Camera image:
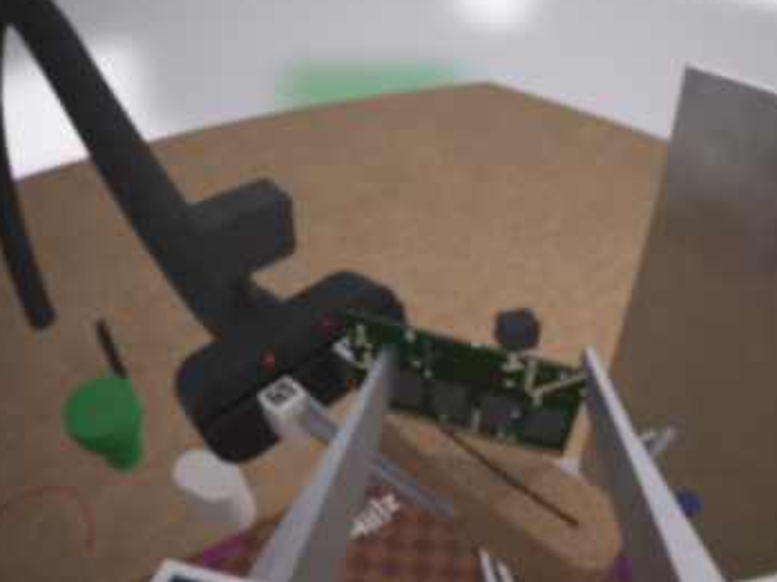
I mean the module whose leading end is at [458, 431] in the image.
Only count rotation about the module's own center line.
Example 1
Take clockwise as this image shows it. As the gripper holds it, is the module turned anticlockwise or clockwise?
Clockwise
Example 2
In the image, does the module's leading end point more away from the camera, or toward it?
Away
